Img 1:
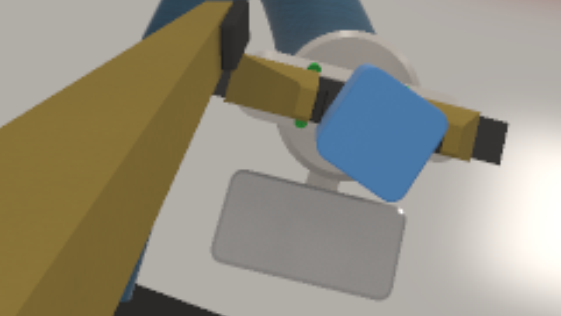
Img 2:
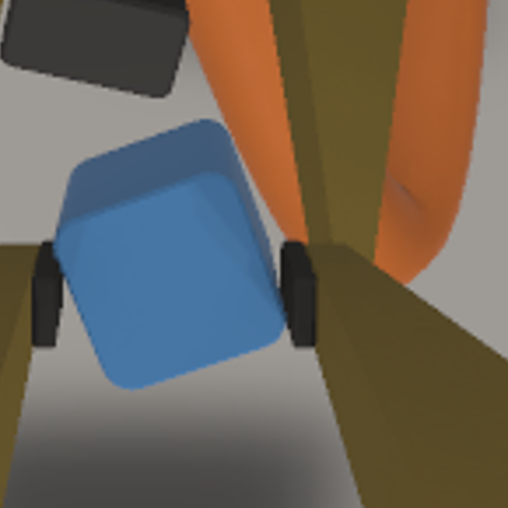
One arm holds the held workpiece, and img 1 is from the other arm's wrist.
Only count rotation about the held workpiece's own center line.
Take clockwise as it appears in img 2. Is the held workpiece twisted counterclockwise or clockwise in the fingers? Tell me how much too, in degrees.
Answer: Counterclockwise, 21 deg
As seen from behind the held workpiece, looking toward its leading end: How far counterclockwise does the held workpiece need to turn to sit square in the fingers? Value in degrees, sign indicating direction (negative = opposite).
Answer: -21
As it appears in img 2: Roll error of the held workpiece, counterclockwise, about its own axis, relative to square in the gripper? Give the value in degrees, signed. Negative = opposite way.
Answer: 21
